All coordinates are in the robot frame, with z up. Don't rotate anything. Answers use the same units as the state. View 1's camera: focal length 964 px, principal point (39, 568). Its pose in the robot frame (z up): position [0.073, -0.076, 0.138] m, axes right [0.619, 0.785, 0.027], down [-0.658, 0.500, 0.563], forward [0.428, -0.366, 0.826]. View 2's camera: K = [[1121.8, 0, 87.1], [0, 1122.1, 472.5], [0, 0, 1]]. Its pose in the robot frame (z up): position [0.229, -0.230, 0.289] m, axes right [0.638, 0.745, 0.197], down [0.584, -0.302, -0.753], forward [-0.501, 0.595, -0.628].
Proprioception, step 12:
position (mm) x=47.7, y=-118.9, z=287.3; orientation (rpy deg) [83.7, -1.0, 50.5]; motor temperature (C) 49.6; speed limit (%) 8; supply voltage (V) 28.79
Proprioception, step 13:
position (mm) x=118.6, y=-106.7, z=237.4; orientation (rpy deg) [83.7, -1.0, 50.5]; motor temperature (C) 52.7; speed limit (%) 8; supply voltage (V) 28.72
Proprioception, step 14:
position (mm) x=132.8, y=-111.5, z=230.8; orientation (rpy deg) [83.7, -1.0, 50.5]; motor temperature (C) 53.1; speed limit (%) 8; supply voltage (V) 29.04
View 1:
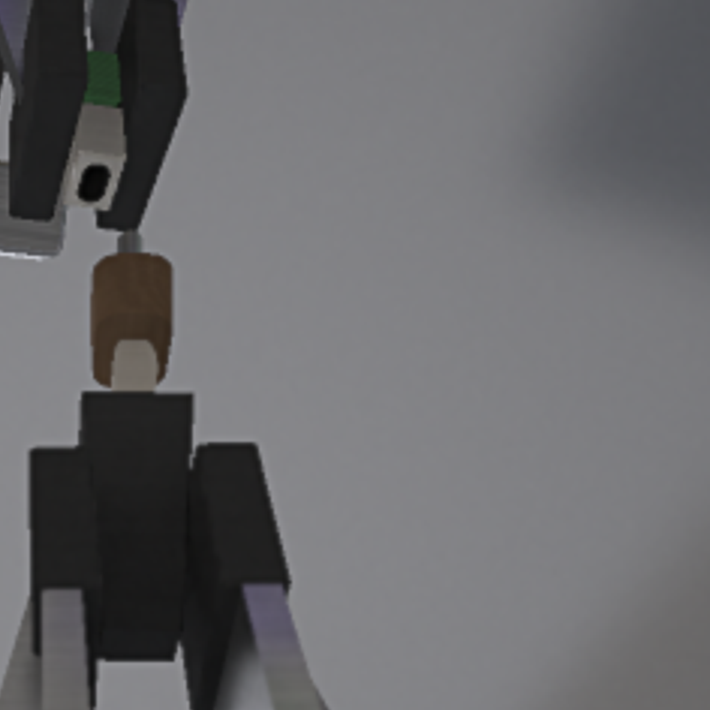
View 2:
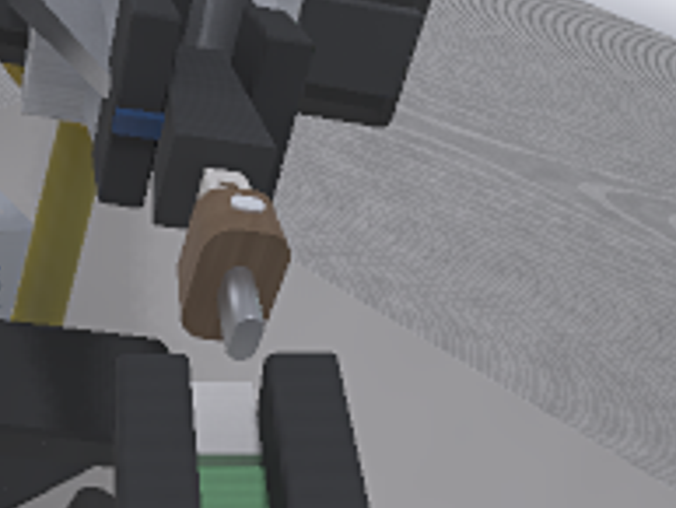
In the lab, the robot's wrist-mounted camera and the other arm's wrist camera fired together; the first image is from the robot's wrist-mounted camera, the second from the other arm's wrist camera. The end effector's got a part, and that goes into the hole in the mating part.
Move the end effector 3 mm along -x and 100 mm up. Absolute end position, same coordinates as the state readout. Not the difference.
x=129.8, y=-111.5, z=330.8
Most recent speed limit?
8%
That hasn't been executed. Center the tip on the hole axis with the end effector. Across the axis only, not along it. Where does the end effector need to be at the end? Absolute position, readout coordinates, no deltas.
x=129.9, y=-114.9, z=230.2
